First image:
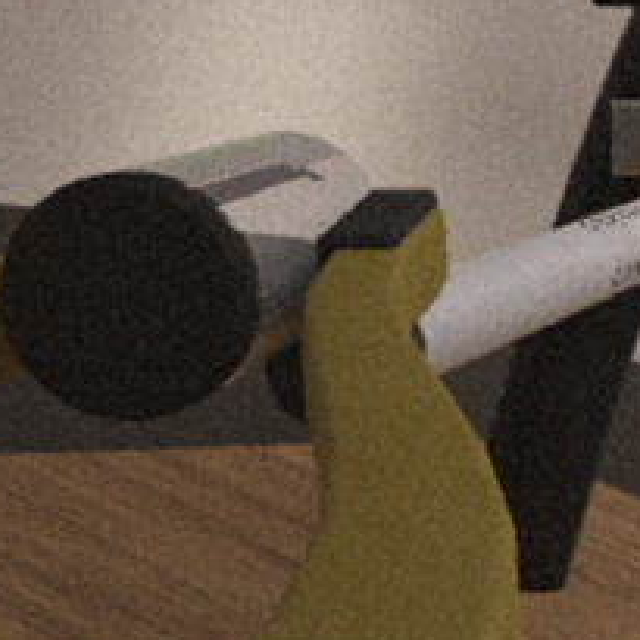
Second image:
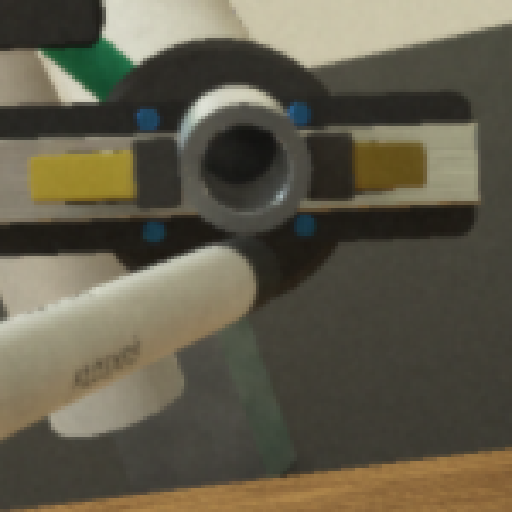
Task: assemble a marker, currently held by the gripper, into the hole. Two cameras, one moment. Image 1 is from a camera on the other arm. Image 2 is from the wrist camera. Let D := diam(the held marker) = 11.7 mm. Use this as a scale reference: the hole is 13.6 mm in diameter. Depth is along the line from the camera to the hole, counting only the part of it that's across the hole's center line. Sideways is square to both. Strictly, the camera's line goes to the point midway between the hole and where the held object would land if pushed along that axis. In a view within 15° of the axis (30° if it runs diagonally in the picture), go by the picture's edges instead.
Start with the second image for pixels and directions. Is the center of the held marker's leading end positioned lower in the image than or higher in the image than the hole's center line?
lower
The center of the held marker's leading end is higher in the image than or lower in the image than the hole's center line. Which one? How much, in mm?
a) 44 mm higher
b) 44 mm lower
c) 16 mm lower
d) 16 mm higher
c
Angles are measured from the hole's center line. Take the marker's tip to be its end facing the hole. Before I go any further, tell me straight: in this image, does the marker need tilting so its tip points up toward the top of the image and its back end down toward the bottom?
Yes
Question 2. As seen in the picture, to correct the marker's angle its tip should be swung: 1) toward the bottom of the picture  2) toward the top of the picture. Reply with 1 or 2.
2
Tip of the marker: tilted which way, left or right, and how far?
20° to the right
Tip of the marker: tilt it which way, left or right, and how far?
20° to the left
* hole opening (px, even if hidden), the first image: (286,228)
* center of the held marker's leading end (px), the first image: (304,375)
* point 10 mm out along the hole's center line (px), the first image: (314,216)
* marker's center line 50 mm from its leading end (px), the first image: (537,281)
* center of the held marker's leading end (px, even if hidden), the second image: (246,272)
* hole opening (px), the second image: (245,168)
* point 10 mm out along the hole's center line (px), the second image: (248,176)
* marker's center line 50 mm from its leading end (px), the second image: (129,323)
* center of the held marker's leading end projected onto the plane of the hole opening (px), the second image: (246,270)
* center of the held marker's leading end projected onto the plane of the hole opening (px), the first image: (299,379)
